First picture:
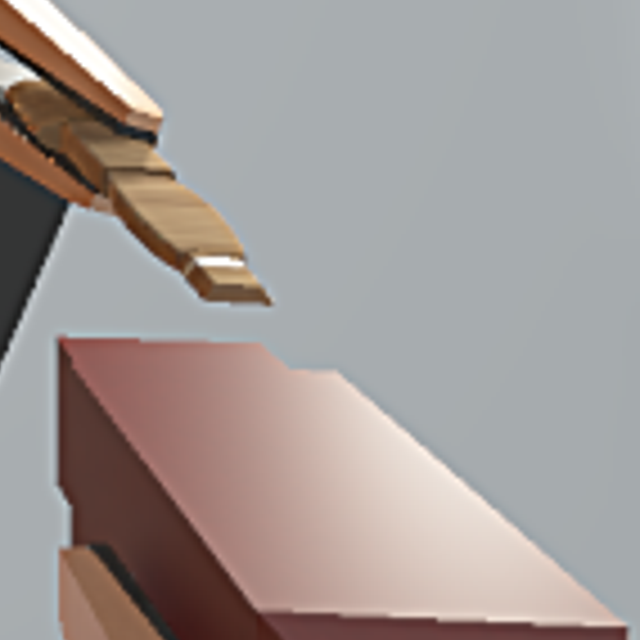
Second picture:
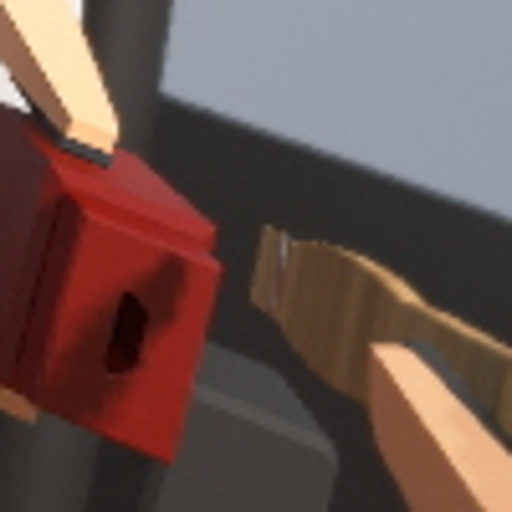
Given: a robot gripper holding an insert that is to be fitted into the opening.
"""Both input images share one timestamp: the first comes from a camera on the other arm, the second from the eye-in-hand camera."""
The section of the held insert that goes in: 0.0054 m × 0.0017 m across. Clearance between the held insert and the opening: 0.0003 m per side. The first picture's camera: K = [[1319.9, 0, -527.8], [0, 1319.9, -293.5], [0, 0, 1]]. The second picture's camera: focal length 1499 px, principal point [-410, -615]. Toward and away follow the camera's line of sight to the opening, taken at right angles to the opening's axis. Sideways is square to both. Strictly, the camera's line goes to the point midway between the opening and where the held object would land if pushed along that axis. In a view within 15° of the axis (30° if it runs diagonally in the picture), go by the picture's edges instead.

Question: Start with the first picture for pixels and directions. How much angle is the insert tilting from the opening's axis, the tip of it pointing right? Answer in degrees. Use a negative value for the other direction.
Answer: -4
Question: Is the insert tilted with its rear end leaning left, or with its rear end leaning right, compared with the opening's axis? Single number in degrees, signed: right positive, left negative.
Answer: 4
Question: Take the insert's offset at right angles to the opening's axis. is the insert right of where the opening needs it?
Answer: yes
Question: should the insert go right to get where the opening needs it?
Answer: no
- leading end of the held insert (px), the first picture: [238, 294]
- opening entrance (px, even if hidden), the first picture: [155, 410]
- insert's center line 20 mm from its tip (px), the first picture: [146, 192]
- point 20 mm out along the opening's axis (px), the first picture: [58, 293]
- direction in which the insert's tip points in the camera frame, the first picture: [-0.13, 0.05, -0.99]
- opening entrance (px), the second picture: [127, 336]
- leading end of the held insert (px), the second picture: [267, 265]
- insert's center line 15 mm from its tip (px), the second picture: [363, 330]
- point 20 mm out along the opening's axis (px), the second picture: [208, 445]
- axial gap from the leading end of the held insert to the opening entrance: 8.3 mm
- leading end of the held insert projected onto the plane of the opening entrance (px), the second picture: [230, 233]
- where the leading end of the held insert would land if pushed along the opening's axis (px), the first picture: [293, 343]
